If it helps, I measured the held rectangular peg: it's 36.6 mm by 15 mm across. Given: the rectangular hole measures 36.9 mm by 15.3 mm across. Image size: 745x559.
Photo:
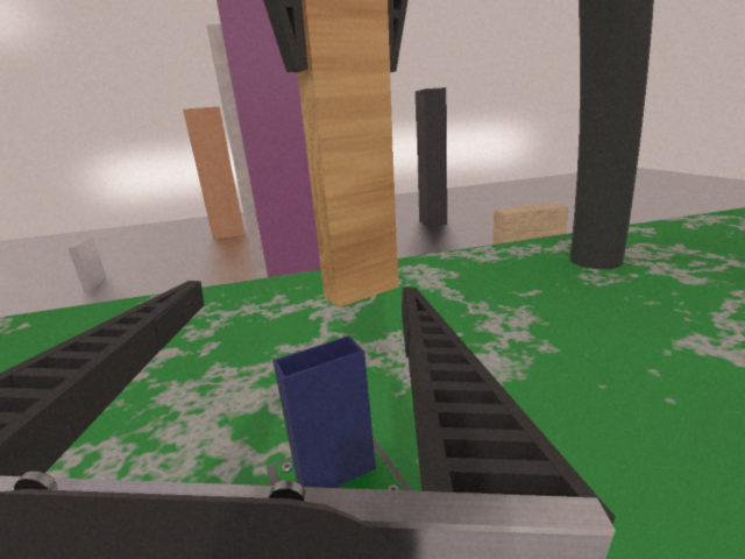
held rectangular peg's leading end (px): (361, 291)
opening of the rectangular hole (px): (318, 355)
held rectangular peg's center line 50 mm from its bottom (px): (354, 197)
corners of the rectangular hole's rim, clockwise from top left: (276, 360), (347, 337), (360, 350), (285, 376)
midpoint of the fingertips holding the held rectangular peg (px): (343, 71)
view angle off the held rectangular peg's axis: 64 degrees
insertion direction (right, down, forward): [0.08, 0.93, 0.37]
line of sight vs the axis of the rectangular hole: 58 degrees
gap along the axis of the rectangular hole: 0.0175 m
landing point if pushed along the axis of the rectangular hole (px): (364, 321)
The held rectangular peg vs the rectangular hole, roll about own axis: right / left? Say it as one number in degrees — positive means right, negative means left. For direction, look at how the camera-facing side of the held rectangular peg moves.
5
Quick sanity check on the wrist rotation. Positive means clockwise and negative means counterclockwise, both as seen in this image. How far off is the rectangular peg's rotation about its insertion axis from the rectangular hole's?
-5°
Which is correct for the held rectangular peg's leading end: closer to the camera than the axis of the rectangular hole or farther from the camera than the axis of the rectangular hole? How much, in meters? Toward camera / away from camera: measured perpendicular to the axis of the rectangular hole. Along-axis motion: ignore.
farther, 0.0284 m
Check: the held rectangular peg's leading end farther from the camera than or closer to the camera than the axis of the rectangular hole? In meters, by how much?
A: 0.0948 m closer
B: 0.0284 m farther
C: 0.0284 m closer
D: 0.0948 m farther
B
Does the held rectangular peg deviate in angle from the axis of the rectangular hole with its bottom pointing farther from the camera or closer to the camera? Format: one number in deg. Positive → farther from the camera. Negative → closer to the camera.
2
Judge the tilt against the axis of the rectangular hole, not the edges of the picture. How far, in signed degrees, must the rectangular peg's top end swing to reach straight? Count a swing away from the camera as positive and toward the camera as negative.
+2°
